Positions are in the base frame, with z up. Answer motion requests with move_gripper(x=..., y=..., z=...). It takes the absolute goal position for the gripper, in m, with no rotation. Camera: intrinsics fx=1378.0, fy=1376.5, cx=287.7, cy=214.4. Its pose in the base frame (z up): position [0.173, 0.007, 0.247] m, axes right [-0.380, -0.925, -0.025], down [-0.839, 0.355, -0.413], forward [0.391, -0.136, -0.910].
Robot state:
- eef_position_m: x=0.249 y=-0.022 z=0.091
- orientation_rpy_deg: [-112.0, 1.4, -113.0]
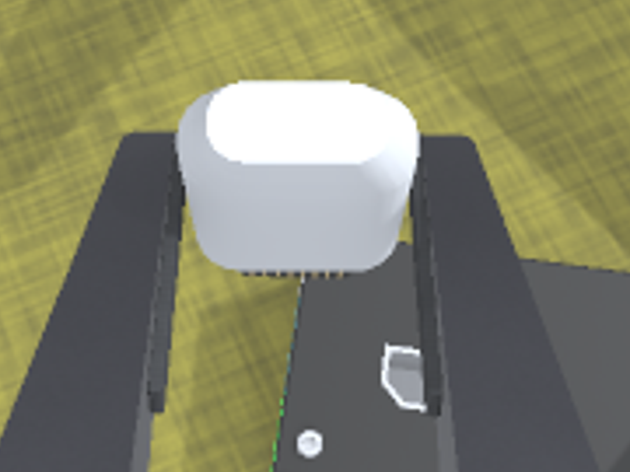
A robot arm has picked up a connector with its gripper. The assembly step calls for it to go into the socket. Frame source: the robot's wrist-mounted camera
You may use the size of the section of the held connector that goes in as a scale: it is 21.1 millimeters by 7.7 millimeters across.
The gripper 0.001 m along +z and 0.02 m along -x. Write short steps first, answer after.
Now at x=0.249 y=-0.022 z=0.091
Move by x=-0.020 y=0.000 z=0.001
x: 0.249 - 0.020 = 0.229
y: -0.022 + 0.000 = -0.022
z: 0.091 + 0.001 = 0.092
Answer: move_gripper(x=0.229, y=-0.022, z=0.092)

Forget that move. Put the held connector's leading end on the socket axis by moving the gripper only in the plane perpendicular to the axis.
move_gripper(x=0.228, y=-0.040, z=0.090)

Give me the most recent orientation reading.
[-112.0, 1.4, -113.0]
